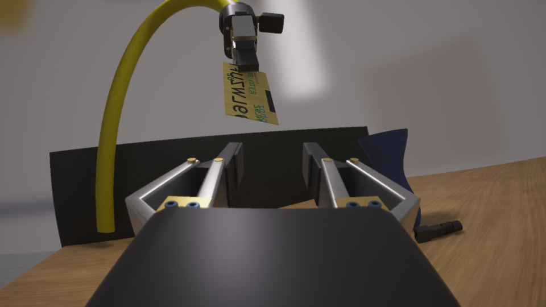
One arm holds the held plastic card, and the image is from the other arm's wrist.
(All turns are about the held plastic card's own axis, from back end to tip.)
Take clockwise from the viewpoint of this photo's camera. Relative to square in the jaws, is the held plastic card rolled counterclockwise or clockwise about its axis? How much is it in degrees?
clockwise, 22°
